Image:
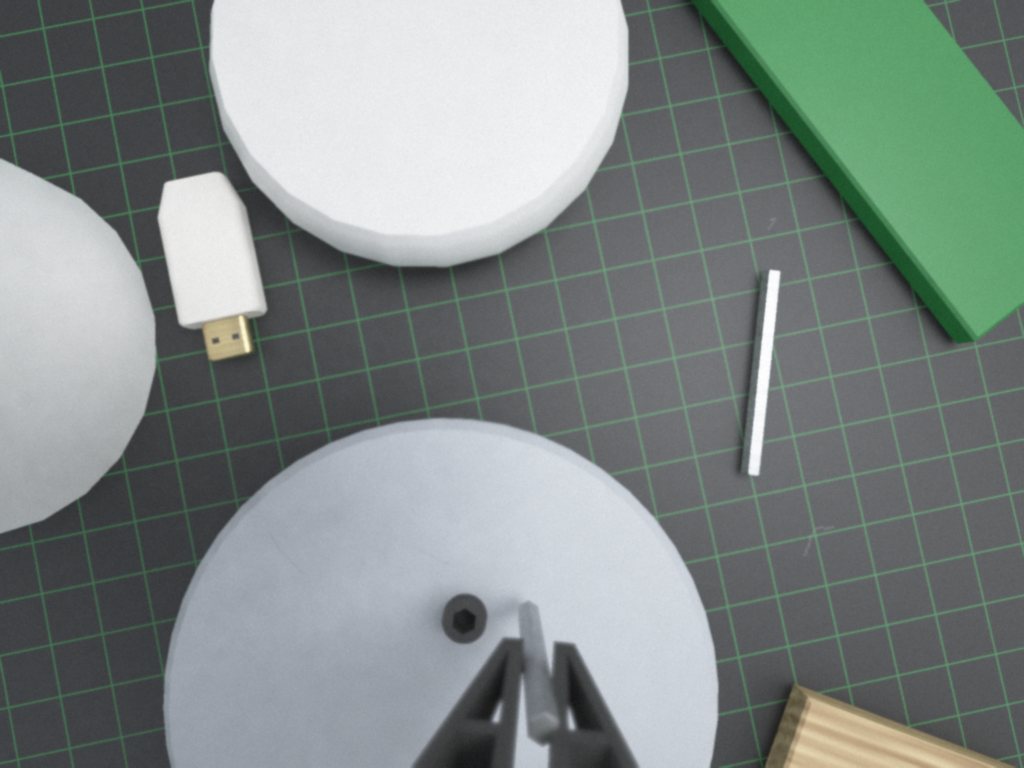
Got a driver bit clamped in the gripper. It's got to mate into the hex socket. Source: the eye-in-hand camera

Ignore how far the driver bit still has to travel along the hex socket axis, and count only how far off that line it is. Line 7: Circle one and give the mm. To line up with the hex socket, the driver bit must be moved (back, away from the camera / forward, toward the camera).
Back, away from the camera, 2.8 mm
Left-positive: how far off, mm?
-10.2 mm
